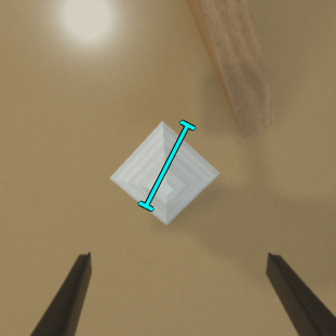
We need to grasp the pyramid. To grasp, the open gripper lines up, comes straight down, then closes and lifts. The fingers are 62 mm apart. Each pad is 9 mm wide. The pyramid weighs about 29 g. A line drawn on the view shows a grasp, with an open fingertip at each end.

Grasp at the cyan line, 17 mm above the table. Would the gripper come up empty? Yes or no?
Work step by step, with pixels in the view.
Open fingertips: (146, 206) and (187, 125)
Way in: clear.
The fingers overlap it by 10 mm from their tips.
They meet a corner or a slope.
That's too steep for friction to hold.
Answer: Yes
